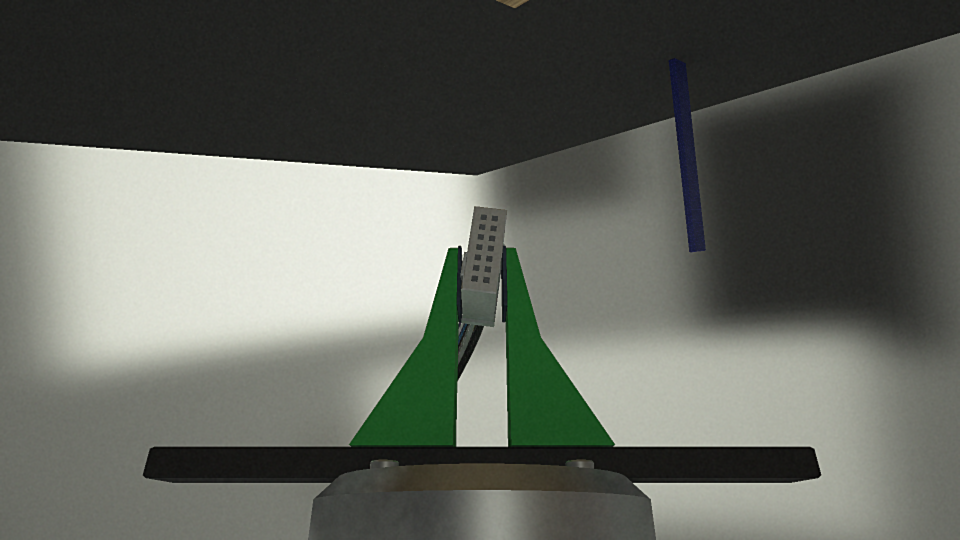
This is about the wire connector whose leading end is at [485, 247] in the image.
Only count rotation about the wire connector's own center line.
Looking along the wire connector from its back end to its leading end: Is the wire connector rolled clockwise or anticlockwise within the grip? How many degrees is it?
anticlockwise, 7.4°
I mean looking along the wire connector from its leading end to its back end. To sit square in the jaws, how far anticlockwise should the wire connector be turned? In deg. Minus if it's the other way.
7.4
